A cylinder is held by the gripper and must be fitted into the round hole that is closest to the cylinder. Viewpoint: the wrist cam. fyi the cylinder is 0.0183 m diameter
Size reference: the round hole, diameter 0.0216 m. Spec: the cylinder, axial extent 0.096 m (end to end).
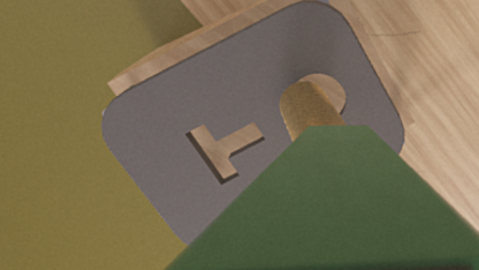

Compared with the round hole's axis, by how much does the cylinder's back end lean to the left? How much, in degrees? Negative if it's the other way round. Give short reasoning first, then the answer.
Tip at (303, 104)
20 mm back along its center line: (312, 121)
If it were straight, that would be at (301, 121)
The difference has a component of 11.4 px to the right
At about 2.9 px/mm, that's 11.4 / 2.9 = 3.9 mm
Its back end leans asin(3.9 / 20) = 11° that way, so its tip points to the left
So: -11
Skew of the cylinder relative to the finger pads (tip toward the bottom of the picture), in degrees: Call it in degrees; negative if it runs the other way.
0
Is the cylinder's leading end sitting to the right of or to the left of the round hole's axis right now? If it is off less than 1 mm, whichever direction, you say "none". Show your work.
Tip at (303, 104), round hole at (318, 100)
Gap along the axis ≈ 5.1 mm
Pushed straight in, it lands at (304, 100)
Its miss has a component of 13.6 px to the left
Scale that way ≈ 2.62 px/mm
Offset = 13.6 / 2.62 = 5.2 mm
So: left
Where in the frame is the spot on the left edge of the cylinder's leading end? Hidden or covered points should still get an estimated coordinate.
(279, 102)
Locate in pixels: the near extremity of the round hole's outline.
(321, 74)
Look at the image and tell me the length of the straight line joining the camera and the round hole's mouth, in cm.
25.4 cm
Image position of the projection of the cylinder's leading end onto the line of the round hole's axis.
(317, 104)
